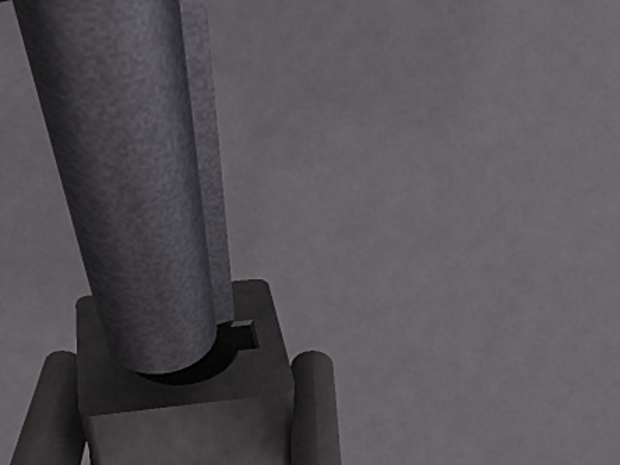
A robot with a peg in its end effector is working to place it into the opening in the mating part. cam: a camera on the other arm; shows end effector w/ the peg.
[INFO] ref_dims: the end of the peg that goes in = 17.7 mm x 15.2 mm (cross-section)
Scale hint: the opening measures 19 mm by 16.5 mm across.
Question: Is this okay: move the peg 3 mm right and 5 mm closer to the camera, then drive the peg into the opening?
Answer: Not yet. That move goes the wrong way. Swing the peg's tail end 3° right, pivoting on its tip. Turn it 14° clockwise, as seen from its tail end. Shift the peg 3 mm right and 5 mm farther from the camera. Then push it straight in.
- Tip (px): (161, 332)
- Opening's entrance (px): (180, 341)
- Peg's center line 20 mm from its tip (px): (137, 209)
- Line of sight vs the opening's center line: 47°
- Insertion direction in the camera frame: [-0.02, 0.65, 0.76]
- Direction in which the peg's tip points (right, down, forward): [0.03, 0.62, 0.78]
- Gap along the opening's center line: 7 mm
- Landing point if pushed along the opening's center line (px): (165, 366)
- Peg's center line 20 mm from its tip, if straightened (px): (145, 206)
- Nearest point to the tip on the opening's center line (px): (177, 308)
